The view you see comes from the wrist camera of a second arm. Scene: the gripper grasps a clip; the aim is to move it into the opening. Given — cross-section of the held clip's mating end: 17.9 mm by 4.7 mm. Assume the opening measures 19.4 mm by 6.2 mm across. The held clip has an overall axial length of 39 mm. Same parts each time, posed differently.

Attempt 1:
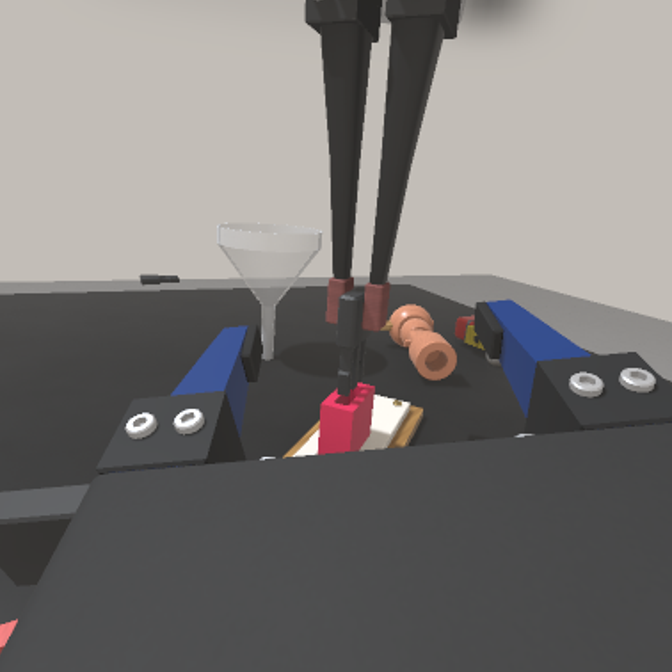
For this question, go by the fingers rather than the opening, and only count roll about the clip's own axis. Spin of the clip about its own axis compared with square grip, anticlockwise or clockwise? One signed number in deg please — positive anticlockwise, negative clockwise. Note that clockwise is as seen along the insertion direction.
0

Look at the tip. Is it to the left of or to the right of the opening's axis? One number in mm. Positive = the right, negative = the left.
0.0

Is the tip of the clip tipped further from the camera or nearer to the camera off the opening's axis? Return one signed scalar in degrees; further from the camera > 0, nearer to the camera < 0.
0

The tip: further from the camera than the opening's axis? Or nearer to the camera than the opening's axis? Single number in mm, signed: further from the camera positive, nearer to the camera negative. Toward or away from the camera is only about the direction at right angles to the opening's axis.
0.0

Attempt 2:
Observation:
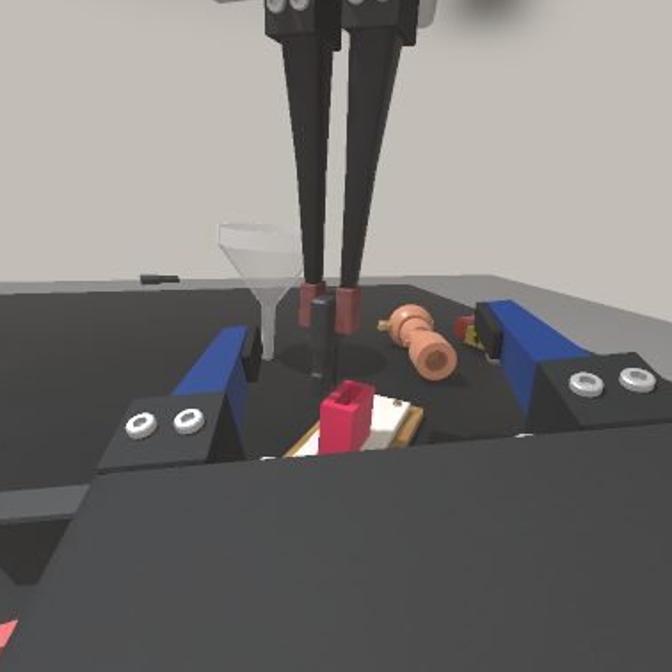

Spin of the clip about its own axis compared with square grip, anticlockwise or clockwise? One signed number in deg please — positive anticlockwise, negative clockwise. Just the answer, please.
0

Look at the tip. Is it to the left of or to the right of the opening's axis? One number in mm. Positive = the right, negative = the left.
-10.1

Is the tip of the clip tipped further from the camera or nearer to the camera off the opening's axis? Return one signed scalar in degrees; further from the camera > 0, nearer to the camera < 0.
0

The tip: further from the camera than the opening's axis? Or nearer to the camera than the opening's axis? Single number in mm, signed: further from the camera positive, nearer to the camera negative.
2.8

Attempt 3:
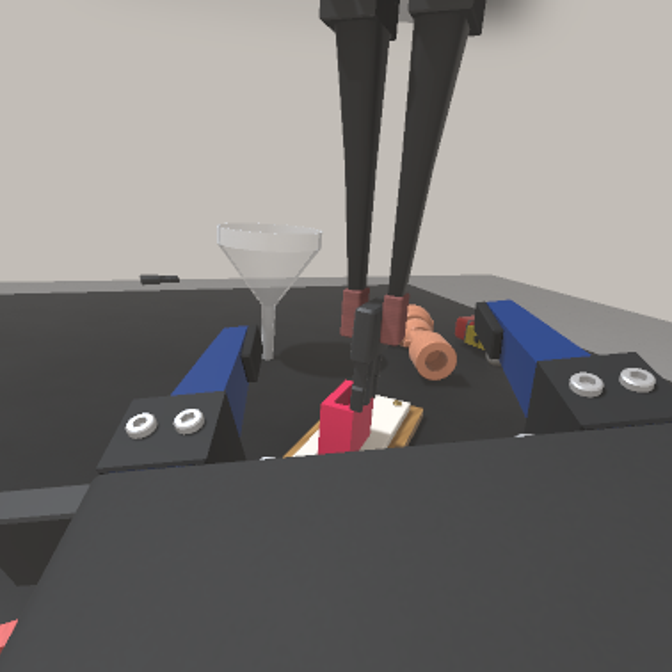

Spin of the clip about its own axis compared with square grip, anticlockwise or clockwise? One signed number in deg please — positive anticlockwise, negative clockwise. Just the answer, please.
-2

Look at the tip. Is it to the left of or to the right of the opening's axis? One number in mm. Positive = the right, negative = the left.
5.5

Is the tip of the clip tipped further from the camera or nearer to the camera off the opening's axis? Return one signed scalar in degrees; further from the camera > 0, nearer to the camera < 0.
0

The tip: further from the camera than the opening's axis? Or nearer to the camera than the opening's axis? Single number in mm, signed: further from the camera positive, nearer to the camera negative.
-8.9

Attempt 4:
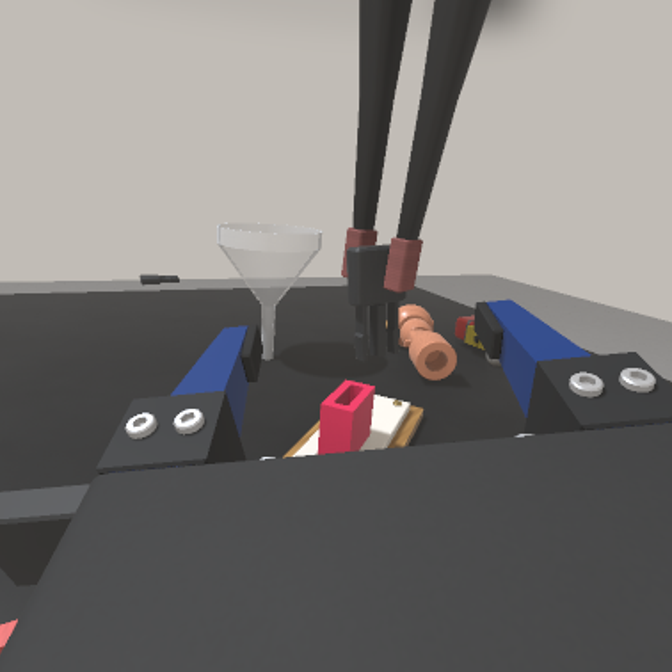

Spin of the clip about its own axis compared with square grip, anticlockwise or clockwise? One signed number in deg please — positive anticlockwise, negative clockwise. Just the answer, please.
-19

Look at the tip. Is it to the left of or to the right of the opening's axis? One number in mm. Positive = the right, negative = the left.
9.2

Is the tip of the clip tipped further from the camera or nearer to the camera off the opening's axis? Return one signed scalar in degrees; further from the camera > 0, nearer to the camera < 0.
-2

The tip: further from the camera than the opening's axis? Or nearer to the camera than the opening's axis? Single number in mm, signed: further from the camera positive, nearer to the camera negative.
-10.1

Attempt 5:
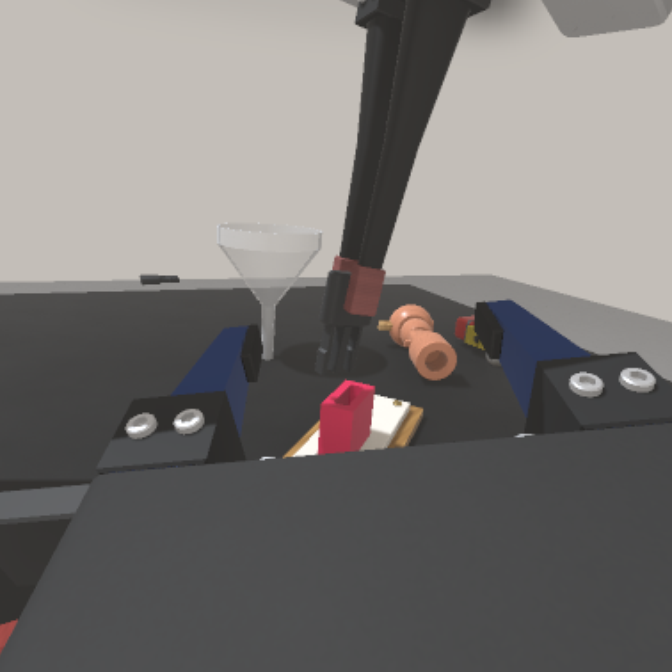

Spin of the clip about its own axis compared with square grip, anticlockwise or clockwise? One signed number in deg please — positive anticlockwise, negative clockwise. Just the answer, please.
17

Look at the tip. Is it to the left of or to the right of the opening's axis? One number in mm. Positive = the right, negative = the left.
-6.7

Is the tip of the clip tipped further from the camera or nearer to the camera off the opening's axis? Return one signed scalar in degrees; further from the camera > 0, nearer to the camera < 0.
-3

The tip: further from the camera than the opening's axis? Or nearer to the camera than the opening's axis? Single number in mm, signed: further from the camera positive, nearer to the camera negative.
-1.1
